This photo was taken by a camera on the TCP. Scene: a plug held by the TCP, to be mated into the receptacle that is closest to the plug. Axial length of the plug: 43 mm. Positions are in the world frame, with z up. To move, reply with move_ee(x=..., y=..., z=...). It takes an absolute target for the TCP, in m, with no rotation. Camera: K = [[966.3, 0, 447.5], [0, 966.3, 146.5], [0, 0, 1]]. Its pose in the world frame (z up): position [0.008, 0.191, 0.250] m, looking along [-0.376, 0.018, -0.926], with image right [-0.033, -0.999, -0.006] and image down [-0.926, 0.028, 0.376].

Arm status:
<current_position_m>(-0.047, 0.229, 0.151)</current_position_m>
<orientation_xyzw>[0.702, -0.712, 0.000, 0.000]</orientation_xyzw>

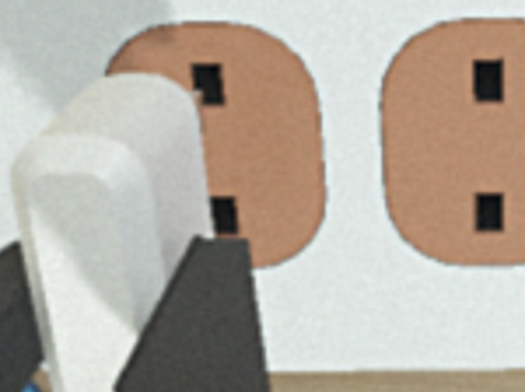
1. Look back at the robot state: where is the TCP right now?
(-0.047, 0.229, 0.151)
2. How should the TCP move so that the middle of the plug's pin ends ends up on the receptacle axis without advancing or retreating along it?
move_ee(x=-0.047, y=0.229, z=0.151)
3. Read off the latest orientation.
[0.702, -0.712, 0.000, 0.000]
